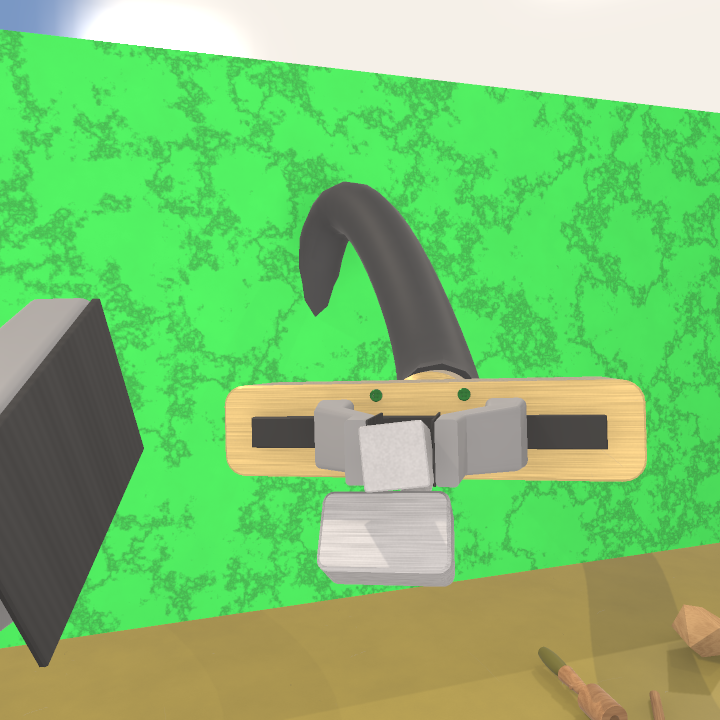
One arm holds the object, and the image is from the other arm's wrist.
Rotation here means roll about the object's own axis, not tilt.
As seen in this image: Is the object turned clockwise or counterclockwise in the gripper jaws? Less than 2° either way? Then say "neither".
Counterclockwise
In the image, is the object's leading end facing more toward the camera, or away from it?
Toward
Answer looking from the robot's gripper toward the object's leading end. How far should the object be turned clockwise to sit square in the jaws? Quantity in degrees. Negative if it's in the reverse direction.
-6
